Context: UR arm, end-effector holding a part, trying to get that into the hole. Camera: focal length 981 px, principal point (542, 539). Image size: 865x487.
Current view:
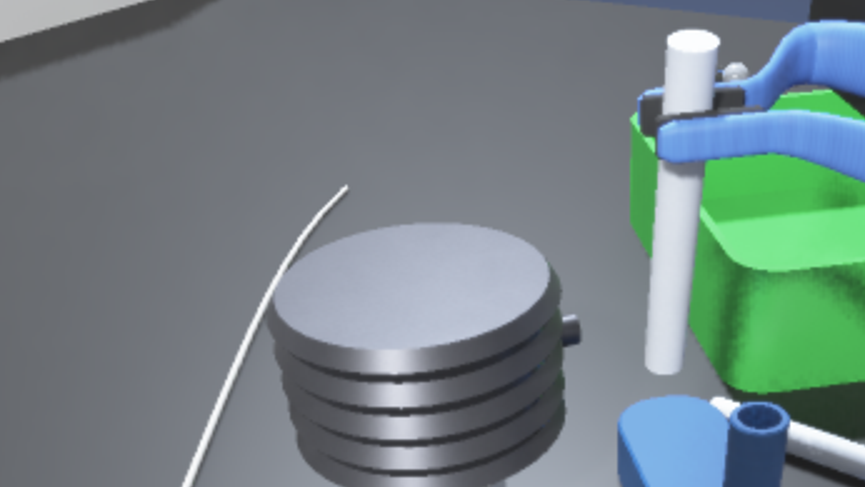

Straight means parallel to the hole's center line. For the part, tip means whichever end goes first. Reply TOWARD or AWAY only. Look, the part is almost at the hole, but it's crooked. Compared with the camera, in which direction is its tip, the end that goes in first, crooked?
AWAY

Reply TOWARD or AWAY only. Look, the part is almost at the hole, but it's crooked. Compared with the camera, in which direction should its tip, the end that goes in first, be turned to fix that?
TOWARD

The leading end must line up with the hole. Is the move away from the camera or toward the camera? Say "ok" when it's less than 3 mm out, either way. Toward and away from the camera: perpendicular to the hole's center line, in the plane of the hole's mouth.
Toward

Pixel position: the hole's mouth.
(759, 416)

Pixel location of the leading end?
(664, 362)

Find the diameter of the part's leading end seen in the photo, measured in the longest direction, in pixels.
39

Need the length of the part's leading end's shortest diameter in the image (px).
25

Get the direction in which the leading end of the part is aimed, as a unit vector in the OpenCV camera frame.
[0.02, 0.66, 0.76]

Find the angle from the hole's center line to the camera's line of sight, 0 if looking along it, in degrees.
56

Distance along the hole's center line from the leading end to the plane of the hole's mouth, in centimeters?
0.07 cm

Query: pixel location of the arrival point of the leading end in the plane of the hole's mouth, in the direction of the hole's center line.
(663, 365)

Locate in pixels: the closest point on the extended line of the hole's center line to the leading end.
(760, 413)
